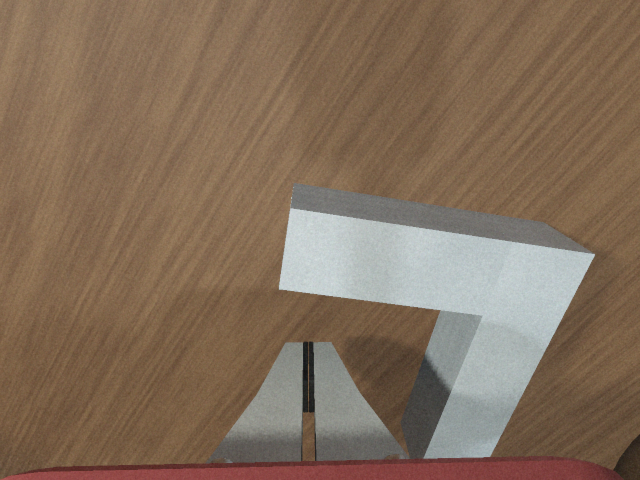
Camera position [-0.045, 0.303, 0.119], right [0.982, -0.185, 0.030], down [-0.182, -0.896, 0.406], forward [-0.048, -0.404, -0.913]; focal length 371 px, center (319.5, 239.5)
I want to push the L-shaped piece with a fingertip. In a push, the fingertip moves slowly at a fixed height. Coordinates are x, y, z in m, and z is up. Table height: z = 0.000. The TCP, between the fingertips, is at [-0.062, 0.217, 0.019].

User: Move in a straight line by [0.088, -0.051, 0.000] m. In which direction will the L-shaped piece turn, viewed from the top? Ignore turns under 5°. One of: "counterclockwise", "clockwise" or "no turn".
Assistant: counterclockwise

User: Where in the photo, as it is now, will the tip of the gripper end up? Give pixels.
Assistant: [558, 419]

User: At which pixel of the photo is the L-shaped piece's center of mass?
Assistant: [444, 319]
